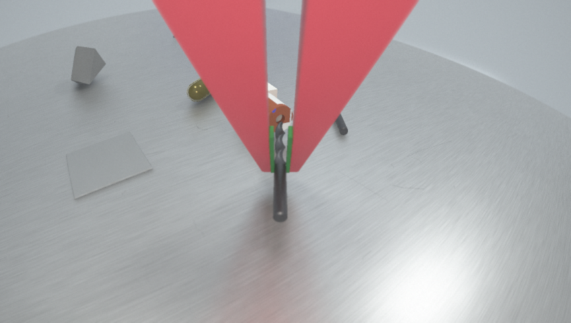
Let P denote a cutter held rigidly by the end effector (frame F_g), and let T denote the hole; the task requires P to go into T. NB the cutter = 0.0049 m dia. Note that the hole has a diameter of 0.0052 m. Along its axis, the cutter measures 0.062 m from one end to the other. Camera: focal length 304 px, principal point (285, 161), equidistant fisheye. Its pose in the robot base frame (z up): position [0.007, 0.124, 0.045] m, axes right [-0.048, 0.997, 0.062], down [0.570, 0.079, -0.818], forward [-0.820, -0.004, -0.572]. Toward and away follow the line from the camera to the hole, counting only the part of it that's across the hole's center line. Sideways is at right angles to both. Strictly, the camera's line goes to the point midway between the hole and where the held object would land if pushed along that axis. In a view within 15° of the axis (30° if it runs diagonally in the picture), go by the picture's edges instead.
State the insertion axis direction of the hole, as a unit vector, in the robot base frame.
[-0.83, -0.55, 0.00]
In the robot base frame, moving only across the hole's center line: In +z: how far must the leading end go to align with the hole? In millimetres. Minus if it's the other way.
1.4
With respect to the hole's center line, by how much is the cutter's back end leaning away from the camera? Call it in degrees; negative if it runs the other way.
-22
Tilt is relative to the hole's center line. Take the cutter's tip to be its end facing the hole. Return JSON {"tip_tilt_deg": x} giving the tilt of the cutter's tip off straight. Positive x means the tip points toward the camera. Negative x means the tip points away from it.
{"tip_tilt_deg": -22}
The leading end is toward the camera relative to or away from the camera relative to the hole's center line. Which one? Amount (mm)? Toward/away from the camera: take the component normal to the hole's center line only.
0.5 mm toward
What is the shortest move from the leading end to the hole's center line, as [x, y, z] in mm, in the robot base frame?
[-1.1, 1.7, 1.4]
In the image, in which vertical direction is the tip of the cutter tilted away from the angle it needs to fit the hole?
Up
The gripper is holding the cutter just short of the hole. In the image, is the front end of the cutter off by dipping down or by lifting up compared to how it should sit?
up
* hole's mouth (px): (280, 119)
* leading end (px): (280, 125)
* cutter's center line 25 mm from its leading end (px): (280, 154)
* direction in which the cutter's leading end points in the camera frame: [-0.01, -0.58, 0.81]
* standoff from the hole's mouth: 3.4 mm
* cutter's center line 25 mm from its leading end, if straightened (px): (308, 150)
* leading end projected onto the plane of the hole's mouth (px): (276, 122)
